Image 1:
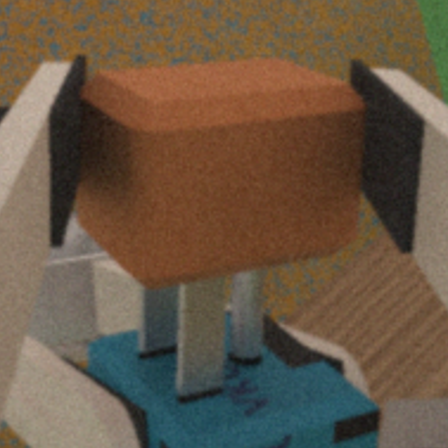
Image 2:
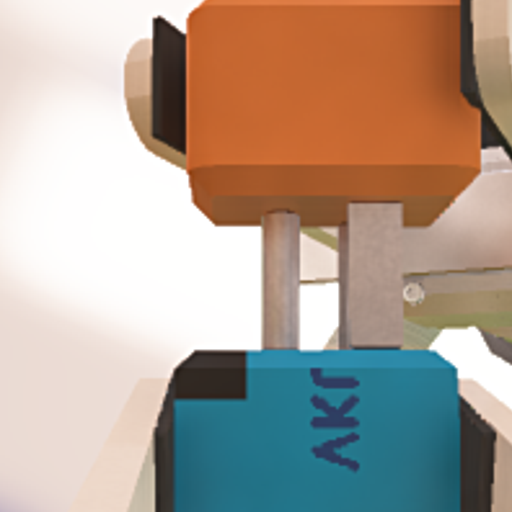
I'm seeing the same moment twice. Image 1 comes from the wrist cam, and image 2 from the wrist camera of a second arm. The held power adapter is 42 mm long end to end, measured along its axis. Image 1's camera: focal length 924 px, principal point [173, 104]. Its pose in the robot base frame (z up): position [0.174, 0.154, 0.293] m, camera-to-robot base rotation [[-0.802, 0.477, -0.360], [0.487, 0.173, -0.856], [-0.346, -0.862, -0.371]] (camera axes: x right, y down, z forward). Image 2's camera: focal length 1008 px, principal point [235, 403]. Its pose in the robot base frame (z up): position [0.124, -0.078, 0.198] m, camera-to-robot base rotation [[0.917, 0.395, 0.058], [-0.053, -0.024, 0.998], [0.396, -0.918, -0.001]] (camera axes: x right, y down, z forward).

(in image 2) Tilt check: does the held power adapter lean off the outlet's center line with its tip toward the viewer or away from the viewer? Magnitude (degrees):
Toward, 0.2 deg

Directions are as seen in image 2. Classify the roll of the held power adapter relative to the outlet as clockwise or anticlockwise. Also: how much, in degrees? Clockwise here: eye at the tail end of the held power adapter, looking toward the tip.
0.0 deg

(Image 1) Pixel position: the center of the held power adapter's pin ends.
[210, 361]

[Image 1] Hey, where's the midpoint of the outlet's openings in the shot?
[210, 365]

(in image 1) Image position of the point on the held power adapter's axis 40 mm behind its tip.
[220, 93]

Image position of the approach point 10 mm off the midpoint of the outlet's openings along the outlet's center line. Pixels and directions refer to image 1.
[212, 302]

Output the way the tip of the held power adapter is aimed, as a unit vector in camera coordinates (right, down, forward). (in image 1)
[-0.02, 0.97, 0.25]

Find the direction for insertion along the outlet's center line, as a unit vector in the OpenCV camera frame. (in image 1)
[-0.02, 0.97, 0.24]

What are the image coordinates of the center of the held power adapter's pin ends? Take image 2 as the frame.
[327, 353]

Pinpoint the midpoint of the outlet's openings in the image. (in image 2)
[327, 359]

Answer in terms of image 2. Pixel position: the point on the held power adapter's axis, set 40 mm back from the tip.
[326, 40]

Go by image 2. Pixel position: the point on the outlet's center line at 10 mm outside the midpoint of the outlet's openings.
[327, 280]

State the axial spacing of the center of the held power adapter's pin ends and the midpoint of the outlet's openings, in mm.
1 mm

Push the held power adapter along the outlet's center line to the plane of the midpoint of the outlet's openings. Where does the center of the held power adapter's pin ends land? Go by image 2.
[327, 359]

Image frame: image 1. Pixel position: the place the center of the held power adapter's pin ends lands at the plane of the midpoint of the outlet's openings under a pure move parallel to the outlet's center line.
[210, 365]
